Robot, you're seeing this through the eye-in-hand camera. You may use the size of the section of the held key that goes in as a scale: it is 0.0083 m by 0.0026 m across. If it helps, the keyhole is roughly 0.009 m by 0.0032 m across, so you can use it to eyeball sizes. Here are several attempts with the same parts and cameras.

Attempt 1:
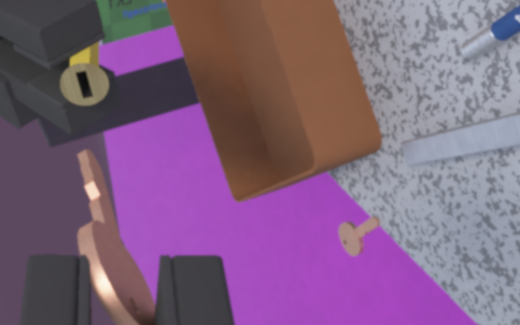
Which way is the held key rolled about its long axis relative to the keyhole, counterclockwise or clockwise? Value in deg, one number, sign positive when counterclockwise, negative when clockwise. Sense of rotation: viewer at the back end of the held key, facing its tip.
+18
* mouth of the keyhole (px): (84, 84)
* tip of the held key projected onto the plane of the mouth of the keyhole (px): (88, 103)
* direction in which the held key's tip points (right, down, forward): [-0.17, -0.66, 0.73]

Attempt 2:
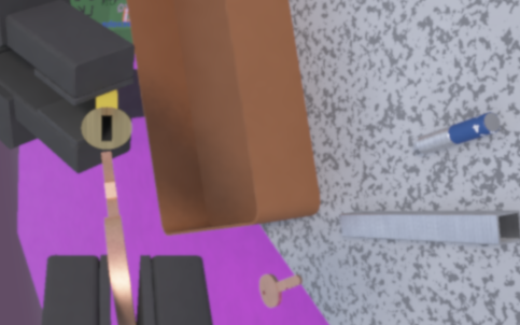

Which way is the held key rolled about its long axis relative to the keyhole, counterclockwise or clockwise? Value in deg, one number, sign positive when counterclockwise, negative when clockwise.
+8
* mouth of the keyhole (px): (106, 128)
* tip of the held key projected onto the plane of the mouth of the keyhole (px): (106, 135)
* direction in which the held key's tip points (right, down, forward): [-0.07, -0.65, 0.76]

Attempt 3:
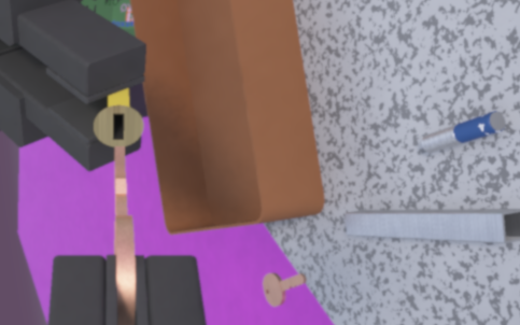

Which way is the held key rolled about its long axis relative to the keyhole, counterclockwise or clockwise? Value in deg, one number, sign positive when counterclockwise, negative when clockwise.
0
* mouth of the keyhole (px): (118, 126)
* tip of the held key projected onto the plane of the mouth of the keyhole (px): (118, 126)
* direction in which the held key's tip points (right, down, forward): [0.00, -0.68, 0.73]

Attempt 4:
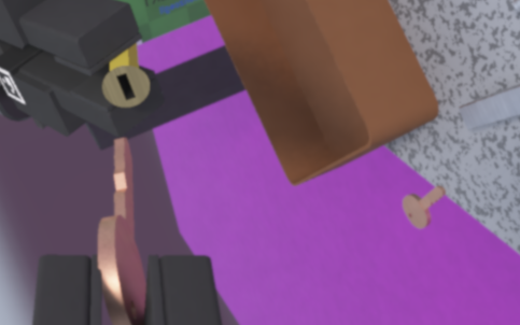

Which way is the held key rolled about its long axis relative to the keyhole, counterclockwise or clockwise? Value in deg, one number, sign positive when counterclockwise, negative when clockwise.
-3
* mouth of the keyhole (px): (126, 86)
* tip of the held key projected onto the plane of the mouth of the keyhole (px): (120, 86)
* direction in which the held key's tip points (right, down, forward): [0.01, -0.72, 0.69]

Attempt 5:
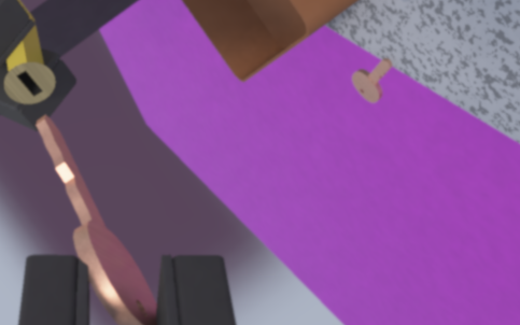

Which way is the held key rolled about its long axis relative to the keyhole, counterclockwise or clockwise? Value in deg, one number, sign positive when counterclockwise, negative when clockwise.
+2
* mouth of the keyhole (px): (29, 83)
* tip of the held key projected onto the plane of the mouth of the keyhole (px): (33, 64)
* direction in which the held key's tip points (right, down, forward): [-0.39, -0.80, 0.45]

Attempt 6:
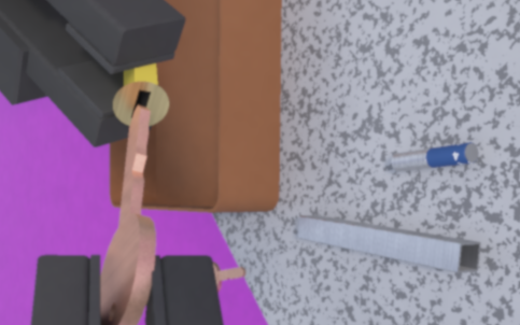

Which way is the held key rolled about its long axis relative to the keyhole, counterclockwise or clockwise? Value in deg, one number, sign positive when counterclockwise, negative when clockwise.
-8
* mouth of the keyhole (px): (140, 105)
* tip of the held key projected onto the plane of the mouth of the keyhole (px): (140, 104)
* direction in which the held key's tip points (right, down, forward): [0.10, -0.86, 0.50]

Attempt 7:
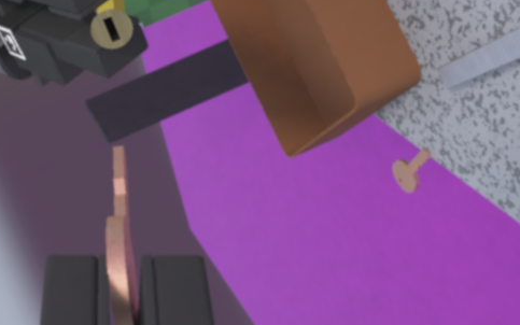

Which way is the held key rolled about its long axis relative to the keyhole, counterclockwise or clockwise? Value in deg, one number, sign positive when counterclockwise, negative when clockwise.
-13
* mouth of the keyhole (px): (111, 29)
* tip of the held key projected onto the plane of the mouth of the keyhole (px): (116, 39)
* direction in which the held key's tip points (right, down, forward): [0.00, -0.68, 0.73]

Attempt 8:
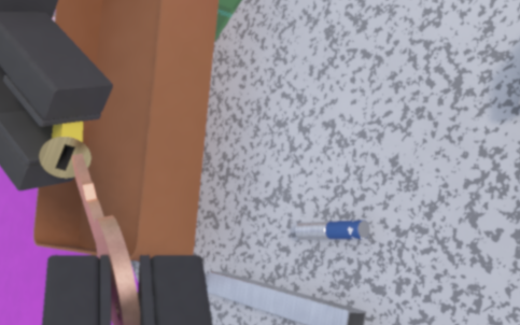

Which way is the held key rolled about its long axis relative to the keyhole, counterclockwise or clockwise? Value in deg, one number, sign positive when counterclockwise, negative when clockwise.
+24
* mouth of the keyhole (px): (65, 157)
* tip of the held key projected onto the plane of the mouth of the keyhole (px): (77, 152)
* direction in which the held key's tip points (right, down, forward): [-0.22, -0.64, 0.74]
